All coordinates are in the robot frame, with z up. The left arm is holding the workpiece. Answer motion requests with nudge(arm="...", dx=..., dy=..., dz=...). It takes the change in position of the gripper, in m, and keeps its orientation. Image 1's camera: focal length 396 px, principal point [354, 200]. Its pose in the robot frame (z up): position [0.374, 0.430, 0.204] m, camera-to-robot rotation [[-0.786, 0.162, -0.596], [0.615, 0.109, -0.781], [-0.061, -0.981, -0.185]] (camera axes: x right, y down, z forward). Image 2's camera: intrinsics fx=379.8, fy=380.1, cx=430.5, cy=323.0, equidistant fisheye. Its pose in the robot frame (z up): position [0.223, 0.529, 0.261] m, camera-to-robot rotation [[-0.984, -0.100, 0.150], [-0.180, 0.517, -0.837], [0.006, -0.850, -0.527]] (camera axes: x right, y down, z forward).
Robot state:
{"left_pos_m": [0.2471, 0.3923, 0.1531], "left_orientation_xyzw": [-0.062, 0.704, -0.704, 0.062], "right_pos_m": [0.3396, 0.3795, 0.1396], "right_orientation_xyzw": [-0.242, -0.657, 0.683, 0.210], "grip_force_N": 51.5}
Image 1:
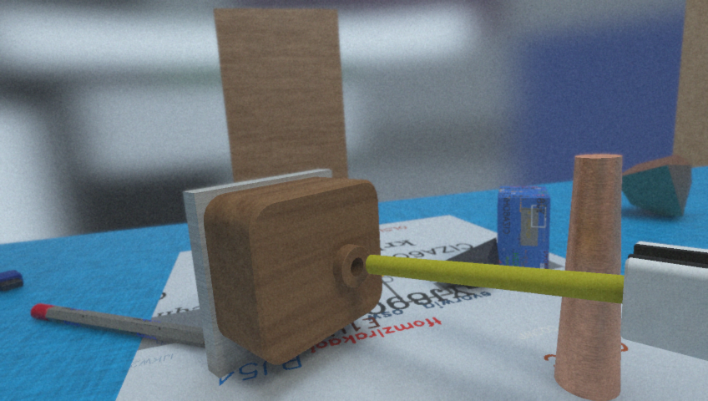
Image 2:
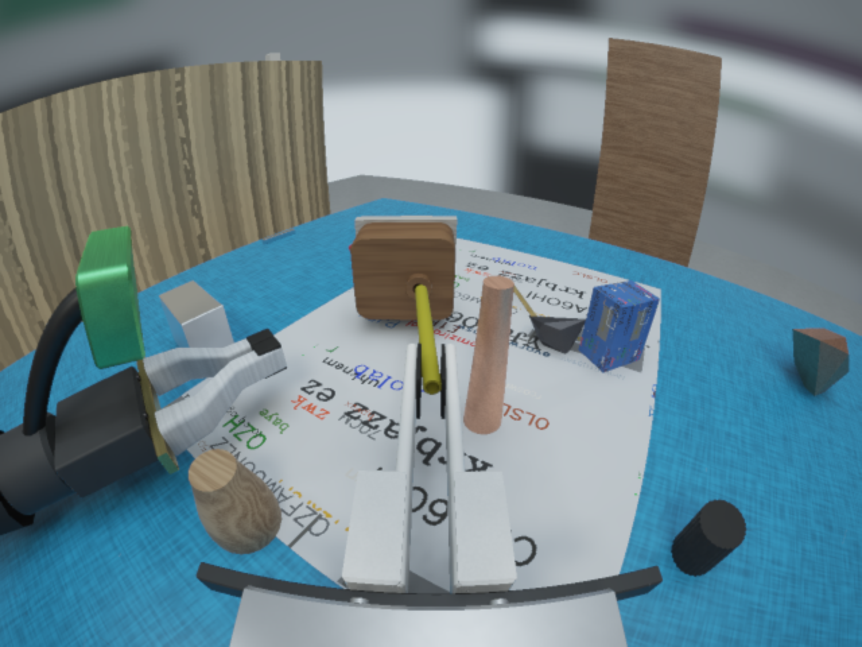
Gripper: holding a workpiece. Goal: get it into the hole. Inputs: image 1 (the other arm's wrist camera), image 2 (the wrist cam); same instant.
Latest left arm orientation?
[-0.062, 0.704, -0.704, 0.062]

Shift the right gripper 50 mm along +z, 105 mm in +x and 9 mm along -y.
nudge(arm="right", dx=0.1050, dy=-0.0090, dz=0.0500)
